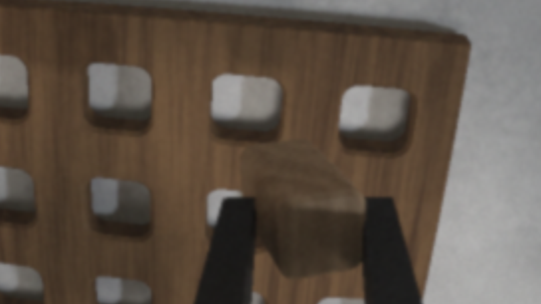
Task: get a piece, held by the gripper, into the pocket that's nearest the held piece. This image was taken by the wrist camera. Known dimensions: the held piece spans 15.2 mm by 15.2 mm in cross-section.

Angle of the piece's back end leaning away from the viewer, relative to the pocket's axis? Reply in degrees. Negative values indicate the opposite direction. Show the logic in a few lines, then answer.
Tip at [277, 176]
20 mm back along its center line: [307, 216]
If it were straight, that would be at [273, 232]
The difference has a component of 16.9 px toward the viewer
At about 4.8 px/mm, that's 16.9 / 4.8 = 3.5 mm
Its back end leans asin(3.5 / 20) = 10° that way, so its tip points away from the viewer
Answer: -10
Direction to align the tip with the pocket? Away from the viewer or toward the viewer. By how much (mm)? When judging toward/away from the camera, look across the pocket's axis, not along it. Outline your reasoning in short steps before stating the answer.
Tip at [277, 176], pocket at [244, 111]
Gap along the axis ≈ 41.2 mm
Pushed straight in, it lands at [283, 93]
Its miss has a component of 21.9 px toward the viewer
Scale that way ≈ 3.74 px/mm
Offset = 21.9 / 3.74 = 5.9 mm
Answer: 5.9 mm away
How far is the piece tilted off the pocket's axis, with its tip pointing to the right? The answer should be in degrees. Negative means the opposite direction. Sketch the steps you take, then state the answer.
Tip at [277, 176]
20 mm back along its center line: [307, 216]
If it were straight, that would be at [273, 232]
The difference has a component of 31.6 px to the right
At about 5.73 px/mm, that's 31.6 / 5.73 = 5.5 mm
Its back end leans asin(5.5 / 20) = 16° that way, so its tip points to the left
Answer: -16
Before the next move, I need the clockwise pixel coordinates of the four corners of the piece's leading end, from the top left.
[242, 149], [308, 141], [310, 203], [246, 212]
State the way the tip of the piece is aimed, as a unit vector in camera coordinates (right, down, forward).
[-0.30, -0.23, 0.93]
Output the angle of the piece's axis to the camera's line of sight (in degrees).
26
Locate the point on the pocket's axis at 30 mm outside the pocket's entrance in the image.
[235, 170]
